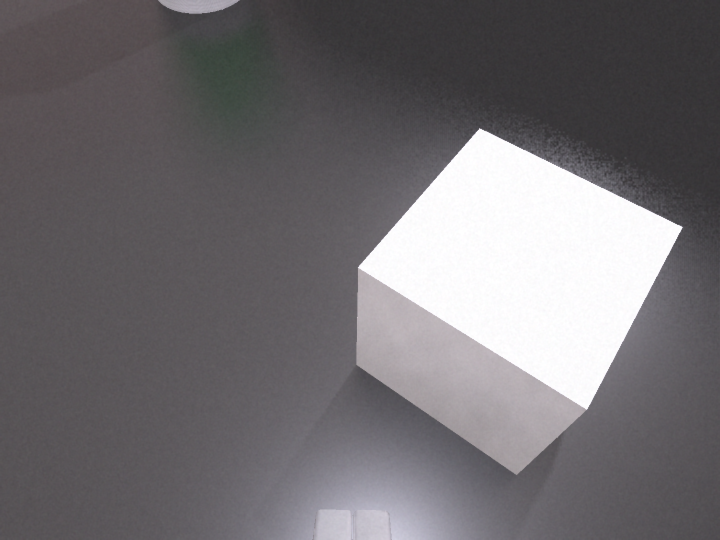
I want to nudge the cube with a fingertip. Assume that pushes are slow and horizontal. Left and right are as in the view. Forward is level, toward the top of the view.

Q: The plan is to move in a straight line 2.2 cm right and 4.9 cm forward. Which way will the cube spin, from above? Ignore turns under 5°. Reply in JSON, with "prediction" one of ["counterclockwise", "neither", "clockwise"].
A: {"prediction": "clockwise"}

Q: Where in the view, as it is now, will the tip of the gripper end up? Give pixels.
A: (430, 344)

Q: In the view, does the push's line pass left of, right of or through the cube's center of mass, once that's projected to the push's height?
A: Left of it

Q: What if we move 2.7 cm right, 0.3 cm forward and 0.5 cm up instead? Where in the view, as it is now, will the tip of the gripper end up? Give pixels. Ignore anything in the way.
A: (468, 514)

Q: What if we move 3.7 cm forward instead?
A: (353, 384)
